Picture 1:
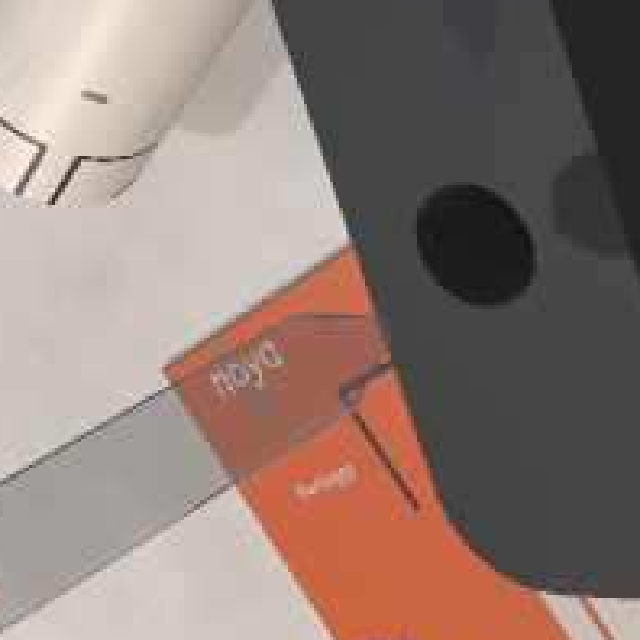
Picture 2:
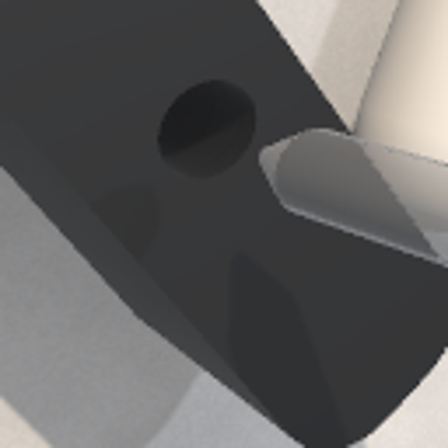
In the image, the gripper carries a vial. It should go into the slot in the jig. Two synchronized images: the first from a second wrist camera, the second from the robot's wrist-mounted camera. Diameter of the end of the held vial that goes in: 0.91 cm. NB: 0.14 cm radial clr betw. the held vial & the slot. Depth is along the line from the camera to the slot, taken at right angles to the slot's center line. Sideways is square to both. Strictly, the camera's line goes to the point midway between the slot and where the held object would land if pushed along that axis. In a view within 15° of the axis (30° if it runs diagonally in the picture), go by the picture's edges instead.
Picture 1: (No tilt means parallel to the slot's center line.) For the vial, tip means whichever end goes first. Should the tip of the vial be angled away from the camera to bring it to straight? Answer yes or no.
yes
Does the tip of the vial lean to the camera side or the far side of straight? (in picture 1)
It leans to the camera side, by 6°.
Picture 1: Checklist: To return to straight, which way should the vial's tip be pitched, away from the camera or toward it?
The tip should be pitched 6° away from the camera.
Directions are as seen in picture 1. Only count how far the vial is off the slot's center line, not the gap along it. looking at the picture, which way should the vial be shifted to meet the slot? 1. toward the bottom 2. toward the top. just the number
2
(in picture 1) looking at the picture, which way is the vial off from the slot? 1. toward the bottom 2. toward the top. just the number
1
